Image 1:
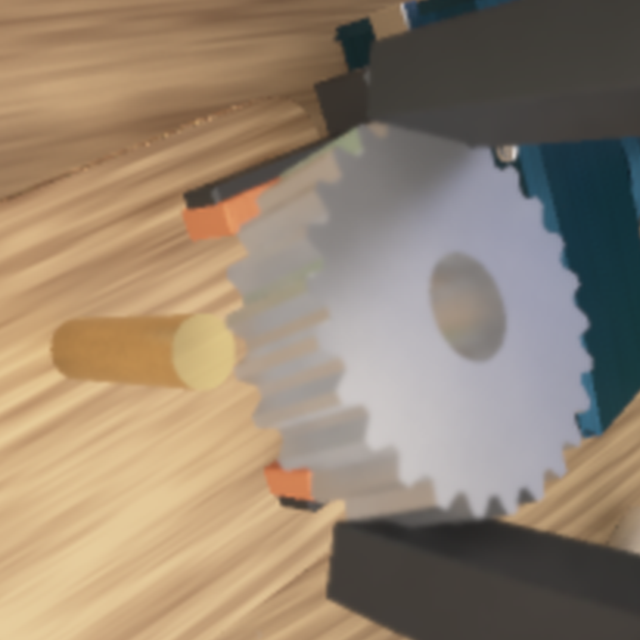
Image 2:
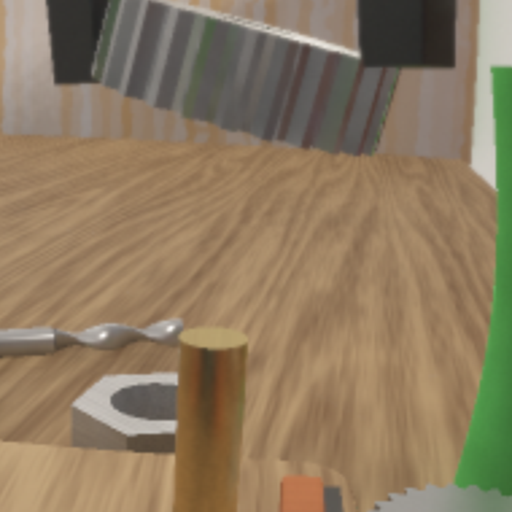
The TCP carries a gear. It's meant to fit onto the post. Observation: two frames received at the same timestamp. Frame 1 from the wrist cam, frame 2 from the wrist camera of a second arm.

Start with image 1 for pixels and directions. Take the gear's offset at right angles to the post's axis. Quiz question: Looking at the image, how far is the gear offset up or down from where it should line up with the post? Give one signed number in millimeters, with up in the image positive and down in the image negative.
+1.9 mm

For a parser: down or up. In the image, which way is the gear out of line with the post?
up

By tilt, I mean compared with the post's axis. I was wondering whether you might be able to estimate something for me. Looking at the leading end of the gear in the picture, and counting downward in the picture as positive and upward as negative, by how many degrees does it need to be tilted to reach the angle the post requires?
-14°
